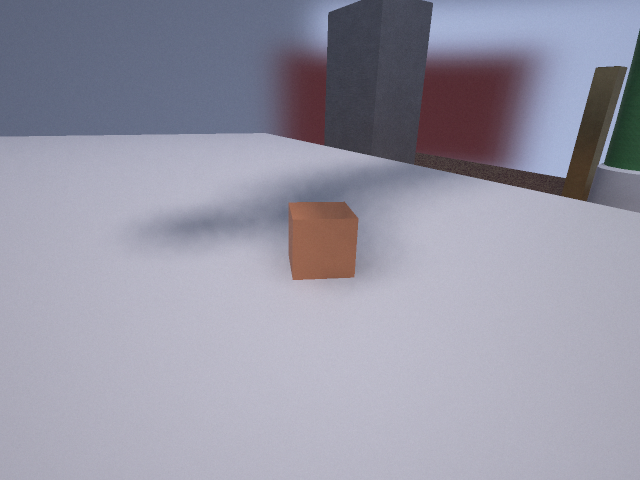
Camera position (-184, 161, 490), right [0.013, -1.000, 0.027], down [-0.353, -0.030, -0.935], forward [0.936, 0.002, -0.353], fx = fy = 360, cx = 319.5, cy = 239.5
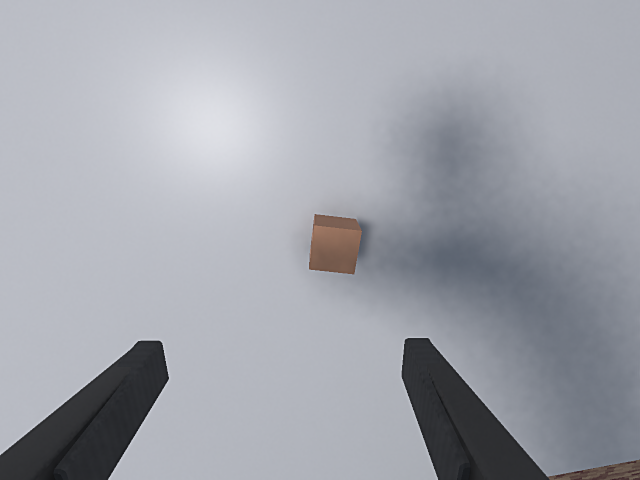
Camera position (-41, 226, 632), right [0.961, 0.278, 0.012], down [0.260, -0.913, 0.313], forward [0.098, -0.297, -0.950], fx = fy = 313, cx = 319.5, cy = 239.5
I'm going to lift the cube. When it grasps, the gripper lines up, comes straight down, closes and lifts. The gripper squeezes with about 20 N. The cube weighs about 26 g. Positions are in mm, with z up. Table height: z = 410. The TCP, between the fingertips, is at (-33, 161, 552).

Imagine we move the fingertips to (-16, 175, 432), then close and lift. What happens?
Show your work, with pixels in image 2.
Open fingertips: (277, 226) and (386, 225)
Their height above the table: 22 mm
Way in: clear.
The fingers overlap it by 8 mm from their tips.
Width at the pads: 30 mm
Once gripped, the pads press on it head-on.
Weight: about 26 g
Center of mass: (333, 243), 13 mm horizontally from the middle of where it's gripped
The pads can hold that.
Answer: It's held firmly, and lifts cleanly.

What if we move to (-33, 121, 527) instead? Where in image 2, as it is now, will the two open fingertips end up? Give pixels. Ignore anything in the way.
(181, 394) and (352, 392)

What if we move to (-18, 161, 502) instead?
(248, 293) and (403, 292)
